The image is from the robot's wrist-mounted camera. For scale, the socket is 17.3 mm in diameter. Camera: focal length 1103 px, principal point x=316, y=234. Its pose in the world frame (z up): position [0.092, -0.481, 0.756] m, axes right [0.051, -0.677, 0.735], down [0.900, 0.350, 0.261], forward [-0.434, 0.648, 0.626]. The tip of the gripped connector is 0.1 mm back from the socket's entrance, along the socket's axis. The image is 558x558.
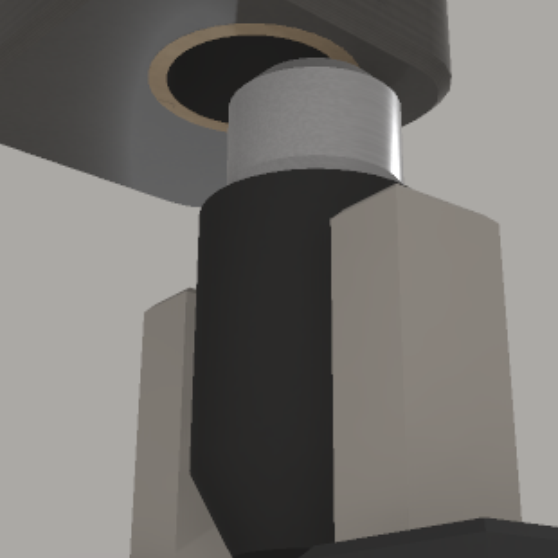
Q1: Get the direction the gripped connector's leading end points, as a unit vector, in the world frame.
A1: [-1.00, -0.07, 0.00]

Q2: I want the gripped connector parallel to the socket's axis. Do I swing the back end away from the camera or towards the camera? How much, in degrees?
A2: 0°

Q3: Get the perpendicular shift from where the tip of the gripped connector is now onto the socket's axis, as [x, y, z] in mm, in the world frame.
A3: [-0.2, 3.2, -4.9]

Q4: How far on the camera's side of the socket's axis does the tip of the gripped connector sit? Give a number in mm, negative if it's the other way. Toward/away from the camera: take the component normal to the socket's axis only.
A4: -0.8

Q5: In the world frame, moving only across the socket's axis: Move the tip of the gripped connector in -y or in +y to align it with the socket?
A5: +y
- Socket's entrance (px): x=255, y=83
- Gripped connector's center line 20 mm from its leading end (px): x=315, y=280
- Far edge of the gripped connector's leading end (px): x=313, y=118
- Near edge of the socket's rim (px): x=253, y=34
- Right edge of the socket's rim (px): x=344, y=84
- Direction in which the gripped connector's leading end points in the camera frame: [-0.01, -0.92, 0.39]
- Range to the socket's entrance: 10.9 cm
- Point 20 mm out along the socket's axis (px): x=252, y=275
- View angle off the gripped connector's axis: 60°
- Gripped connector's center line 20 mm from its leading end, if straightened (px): x=315, y=280
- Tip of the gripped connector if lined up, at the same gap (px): x=255, y=85
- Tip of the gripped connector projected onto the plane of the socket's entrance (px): x=314, y=88
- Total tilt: 0°
